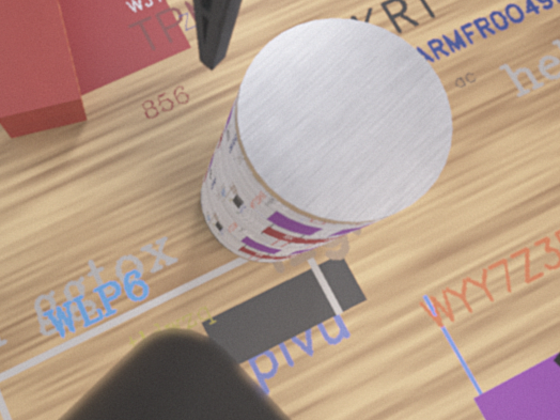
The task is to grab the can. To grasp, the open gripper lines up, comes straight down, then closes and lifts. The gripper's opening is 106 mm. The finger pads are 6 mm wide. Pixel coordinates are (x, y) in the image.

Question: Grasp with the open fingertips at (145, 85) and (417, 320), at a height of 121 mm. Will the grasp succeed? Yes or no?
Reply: No
